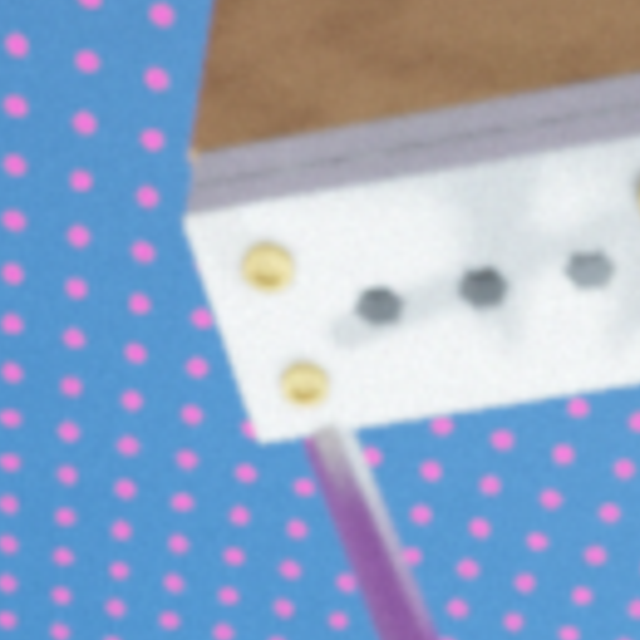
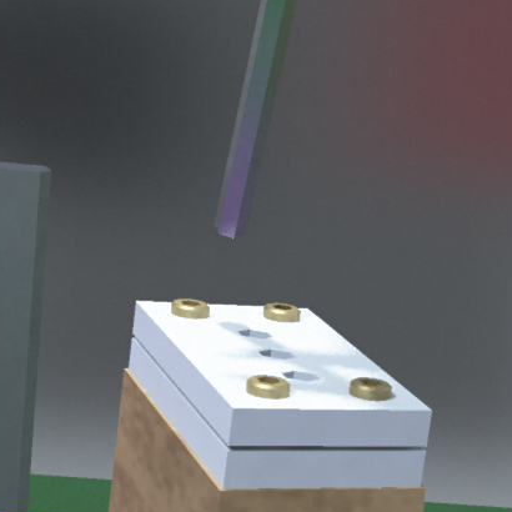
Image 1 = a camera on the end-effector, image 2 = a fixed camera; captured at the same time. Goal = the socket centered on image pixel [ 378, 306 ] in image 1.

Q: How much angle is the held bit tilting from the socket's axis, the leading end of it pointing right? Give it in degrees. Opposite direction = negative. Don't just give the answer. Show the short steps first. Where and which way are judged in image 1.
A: Leading end at (327, 438)
20 mm back along its center line: (390, 592)
If it were straight, that would be at (315, 609)
The difference has a component of 73.5 px right
At about 13.33 px/mm, that's 73.5 / 13.33 = 5.5 mm
Its tail end leans asin(5.5 / 20) = 16° that way, so its leading end points left
So: -16

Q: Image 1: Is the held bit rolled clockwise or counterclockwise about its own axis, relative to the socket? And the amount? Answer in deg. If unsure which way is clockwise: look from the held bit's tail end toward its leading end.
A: 1 degree counterclockwise

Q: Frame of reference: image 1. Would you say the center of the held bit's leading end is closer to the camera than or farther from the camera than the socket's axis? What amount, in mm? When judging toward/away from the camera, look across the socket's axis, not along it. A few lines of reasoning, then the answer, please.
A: Image 1: leading end at (327, 438), socket at (378, 306)
Image 2: leading end at (229, 230), socket at (255, 333)
Let g be the gap along the axis, d the offset away from image 1's camera, and s the offset to the right in image 1
s ≈ -3.6 mm
In image 1 it looks 10.6 mm out along the axis: 0.59 g + 0.81 d + 0.01 s = 10.6
In image 2 it looks 12.3 mm out along the axis: 0.97 g - 0.01 d - 0.25 s = 12.3
Solving: g = 11.8 mm, d = 4.5 mm
So: 4.5 mm farther

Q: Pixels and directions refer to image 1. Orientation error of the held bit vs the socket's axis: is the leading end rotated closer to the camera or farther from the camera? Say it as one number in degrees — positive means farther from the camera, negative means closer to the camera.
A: 4
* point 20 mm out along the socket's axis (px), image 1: (371, 462)
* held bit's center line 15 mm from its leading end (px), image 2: (252, 123)
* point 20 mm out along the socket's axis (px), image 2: (275, 176)
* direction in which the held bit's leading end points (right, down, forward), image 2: [-0.28, 0.85, 0.45]
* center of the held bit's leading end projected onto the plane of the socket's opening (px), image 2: (218, 321)
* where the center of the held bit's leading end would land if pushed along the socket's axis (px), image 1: (333, 348)
